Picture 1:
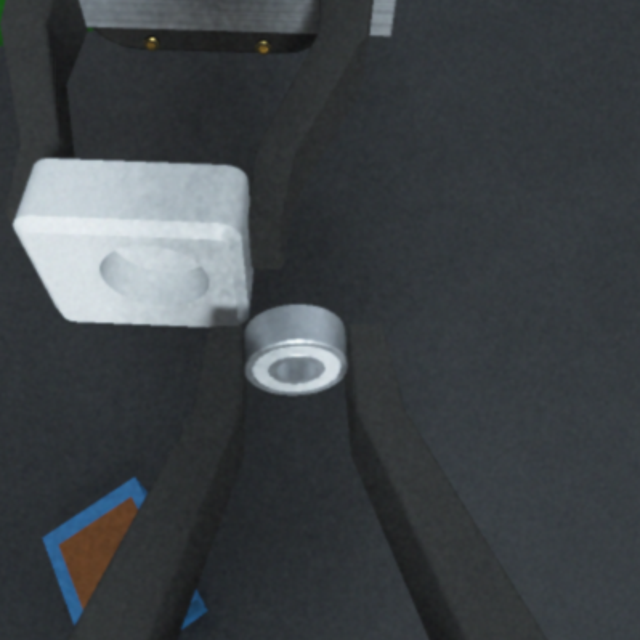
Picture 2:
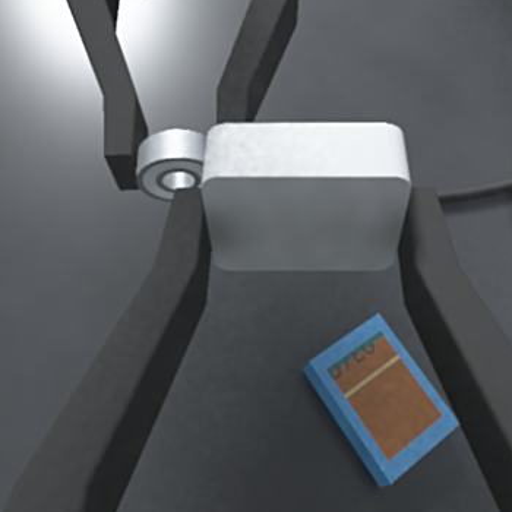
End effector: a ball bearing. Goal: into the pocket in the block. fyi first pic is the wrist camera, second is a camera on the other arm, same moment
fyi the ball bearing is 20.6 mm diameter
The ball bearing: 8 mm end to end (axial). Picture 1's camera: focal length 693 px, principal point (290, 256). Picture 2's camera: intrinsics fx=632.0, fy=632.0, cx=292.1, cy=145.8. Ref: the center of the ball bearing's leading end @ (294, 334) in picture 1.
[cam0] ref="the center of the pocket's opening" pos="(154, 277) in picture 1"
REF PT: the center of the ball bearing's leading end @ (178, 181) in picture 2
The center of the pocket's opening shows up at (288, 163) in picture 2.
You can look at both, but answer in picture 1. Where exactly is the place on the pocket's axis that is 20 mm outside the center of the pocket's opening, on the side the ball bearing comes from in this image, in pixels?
(136, 371)
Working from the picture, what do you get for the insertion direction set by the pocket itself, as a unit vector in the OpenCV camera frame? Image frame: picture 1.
[0.05, -0.82, 0.57]
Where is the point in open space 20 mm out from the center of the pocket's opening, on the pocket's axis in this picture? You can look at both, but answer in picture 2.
(289, 101)
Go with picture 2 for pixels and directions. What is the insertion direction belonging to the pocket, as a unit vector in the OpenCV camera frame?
[0.00, 0.75, -0.66]
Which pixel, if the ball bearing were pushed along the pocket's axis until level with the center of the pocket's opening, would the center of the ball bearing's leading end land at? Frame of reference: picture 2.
(176, 195)
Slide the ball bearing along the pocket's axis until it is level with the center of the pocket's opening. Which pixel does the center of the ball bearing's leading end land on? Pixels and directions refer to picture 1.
(295, 315)
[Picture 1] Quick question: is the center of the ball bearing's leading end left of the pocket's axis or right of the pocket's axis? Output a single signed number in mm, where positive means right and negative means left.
29
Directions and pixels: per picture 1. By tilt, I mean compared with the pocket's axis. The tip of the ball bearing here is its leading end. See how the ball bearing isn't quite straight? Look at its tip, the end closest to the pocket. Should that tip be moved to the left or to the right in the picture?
Right
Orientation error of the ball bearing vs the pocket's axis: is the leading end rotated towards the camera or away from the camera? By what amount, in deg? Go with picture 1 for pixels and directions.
away, 6°
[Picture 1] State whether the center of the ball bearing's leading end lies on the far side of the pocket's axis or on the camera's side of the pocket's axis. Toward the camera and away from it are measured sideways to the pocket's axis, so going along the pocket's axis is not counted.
far side
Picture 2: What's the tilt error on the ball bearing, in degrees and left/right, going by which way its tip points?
6° right
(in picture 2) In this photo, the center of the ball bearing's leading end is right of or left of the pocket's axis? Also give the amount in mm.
left, 26 mm
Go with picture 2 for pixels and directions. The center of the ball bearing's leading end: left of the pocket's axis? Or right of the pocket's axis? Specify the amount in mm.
left, 26 mm
